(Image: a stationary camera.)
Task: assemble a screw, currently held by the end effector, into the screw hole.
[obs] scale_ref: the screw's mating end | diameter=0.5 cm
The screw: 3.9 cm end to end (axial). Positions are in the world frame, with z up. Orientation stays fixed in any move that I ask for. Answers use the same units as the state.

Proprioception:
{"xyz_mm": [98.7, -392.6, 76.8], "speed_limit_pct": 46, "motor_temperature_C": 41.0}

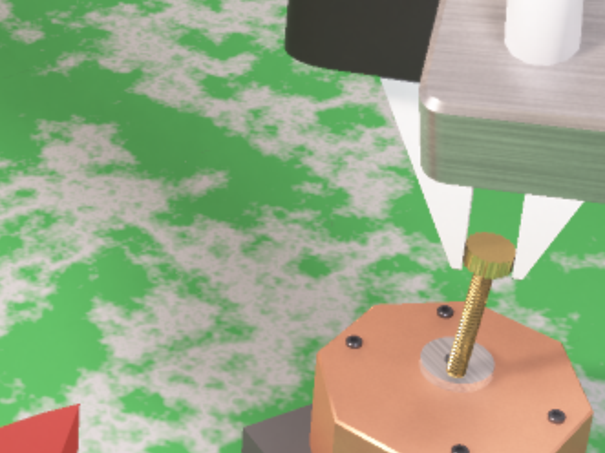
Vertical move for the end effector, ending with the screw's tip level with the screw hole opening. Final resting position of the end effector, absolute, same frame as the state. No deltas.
[98.7, -392.6, 76.4]
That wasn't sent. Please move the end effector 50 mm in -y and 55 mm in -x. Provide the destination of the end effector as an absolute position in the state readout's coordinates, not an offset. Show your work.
Now at [98.7, -392.6, 76.8]
Move by [-55.0, -50.0, 0.0]
x: 98.7 - 55.0 = 43.7
y: -392.6 - 50.0 = -442.6
z: 76.8 + 0.0 = 76.8
So: [43.7, -442.6, 76.8]
